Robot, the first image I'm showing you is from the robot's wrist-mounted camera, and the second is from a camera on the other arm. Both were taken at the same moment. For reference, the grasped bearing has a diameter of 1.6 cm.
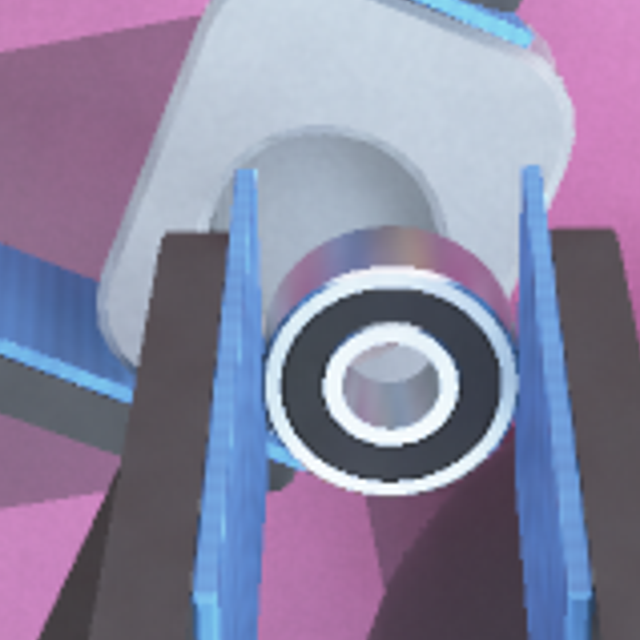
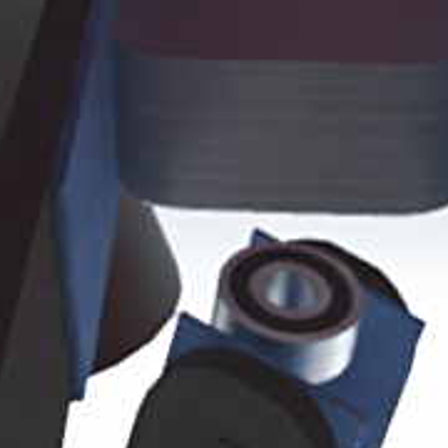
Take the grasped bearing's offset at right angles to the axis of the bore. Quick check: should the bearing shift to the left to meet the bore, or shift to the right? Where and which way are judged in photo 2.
It should shift to the left.
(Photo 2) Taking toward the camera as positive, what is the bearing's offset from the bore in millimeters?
-4.6 mm
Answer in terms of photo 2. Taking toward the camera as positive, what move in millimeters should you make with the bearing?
4.6 mm
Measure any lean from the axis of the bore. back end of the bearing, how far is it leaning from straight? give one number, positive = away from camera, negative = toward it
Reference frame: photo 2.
+5°
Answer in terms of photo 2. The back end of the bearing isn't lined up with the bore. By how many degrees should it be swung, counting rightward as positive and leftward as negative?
+9°
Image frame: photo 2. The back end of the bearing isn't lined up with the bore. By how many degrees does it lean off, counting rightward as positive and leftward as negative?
-9°
